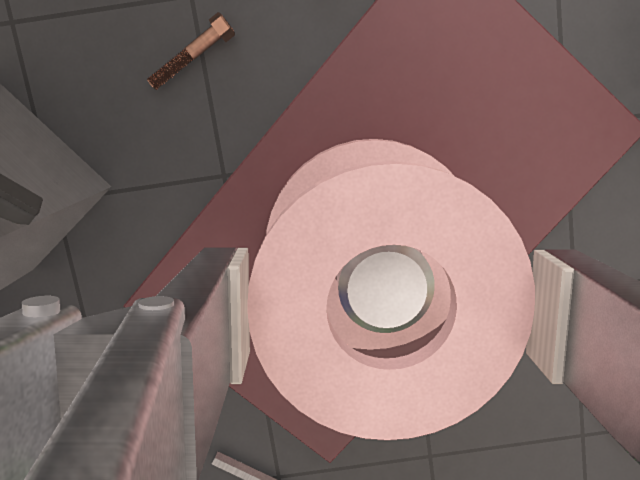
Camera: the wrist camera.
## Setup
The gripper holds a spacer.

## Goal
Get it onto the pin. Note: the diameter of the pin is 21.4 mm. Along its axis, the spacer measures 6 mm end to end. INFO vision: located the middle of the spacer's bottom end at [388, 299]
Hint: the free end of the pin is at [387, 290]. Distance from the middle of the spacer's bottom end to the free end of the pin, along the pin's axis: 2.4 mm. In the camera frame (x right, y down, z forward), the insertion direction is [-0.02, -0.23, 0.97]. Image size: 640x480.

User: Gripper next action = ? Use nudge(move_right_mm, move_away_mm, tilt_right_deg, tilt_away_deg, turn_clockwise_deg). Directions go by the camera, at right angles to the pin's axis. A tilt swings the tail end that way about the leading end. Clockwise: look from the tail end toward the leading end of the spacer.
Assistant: nudge(0.4, -1.3, -1, 1, 0)
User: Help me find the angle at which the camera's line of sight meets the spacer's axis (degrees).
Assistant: 19
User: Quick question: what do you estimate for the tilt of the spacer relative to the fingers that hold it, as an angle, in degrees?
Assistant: 0
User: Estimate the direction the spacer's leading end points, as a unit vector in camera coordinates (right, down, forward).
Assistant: [-0.02, -0.21, 0.98]
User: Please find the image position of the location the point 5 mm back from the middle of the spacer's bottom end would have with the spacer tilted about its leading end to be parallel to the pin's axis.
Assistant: [391, 307]
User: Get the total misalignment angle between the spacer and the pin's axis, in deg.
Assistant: 1
